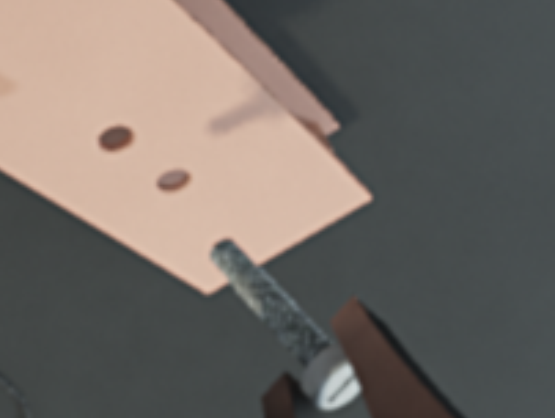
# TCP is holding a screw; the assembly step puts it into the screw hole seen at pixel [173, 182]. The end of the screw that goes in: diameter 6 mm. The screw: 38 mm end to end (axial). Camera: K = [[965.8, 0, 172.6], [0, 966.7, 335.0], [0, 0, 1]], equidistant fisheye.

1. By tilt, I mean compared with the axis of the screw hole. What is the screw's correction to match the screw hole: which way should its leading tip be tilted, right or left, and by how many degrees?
Right, 19 degrees
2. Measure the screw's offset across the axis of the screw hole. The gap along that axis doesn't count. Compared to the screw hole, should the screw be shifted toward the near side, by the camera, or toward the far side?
Toward the far side, 13.7 mm.
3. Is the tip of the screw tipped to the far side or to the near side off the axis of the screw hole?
far side
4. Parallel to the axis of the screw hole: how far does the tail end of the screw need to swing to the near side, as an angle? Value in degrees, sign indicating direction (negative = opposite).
-8
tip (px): (221, 249)
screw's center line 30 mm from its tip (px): (317, 354)
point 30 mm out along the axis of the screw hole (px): (210, 298)
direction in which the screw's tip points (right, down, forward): [-0.50, -0.63, 0.59]
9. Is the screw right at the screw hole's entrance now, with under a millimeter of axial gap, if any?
no
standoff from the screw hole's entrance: 28.8 mm
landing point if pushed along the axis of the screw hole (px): (182, 135)
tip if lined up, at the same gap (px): (209, 293)
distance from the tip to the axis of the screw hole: 14.5 mm
